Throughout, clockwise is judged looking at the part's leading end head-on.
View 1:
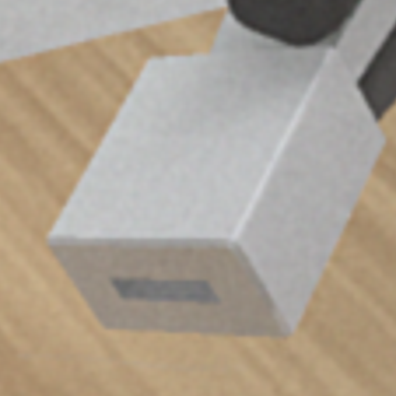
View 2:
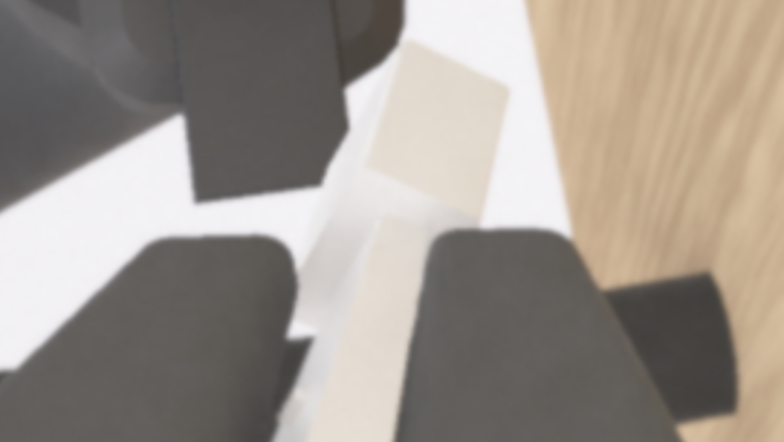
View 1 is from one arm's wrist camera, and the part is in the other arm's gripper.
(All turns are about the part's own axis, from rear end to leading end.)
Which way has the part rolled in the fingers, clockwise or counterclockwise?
Counterclockwise
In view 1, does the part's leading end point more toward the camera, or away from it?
Toward
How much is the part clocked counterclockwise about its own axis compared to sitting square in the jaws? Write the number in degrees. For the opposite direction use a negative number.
31
